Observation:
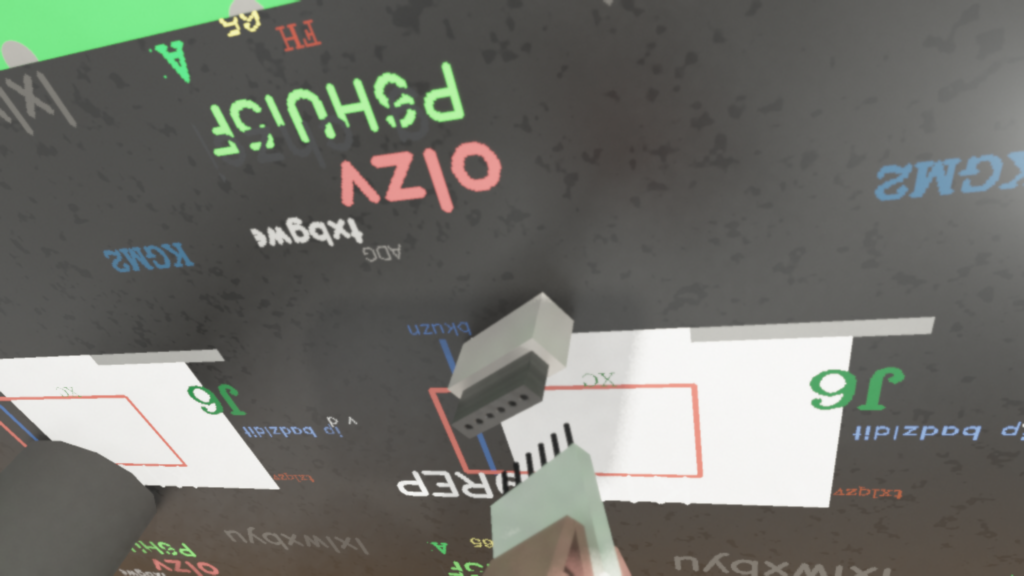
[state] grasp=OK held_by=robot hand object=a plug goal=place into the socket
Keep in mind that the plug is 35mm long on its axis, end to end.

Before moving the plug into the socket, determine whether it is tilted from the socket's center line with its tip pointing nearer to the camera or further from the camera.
Further

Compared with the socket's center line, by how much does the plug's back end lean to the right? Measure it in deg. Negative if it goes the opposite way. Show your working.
Tip at (534, 449)
10 mm back along its center line: (540, 488)
If it were straight, that would be at (526, 493)
The difference has a component of 12.3 px to the right
At about 5.32 px/mm, that's 12.3 / 5.32 = 2.3 mm
Its back end leans asin(2.3 / 10) = 13° that way, so its tip points to the left
Answer: +13

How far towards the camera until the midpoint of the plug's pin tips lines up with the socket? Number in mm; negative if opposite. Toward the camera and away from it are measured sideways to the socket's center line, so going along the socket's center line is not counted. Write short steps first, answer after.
Tip at (534, 449), socket at (495, 413)
Gap along the axis ≈ 7.8 mm
Pushed straight in, it lands at (540, 419)
Its miss has a component of 4.3 px nearer to the camera
Scale that way ≈ 2.98 px/mm
Offset = 4.3 / 2.98 = 1.4 mm
Answer: -1.4

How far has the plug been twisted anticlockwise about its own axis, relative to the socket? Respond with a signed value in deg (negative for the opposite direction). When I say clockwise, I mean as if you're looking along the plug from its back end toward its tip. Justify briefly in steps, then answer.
Across its tip, its midline runs from (502, 474) to (568, 423)
Matched to the socket, that would run from (502, 474) to (568, 423)
So it's rolled about 0°
Answer: 0
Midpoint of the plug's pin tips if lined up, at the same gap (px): (487, 442)
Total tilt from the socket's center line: 17°
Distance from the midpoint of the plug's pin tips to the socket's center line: 9.7 mm
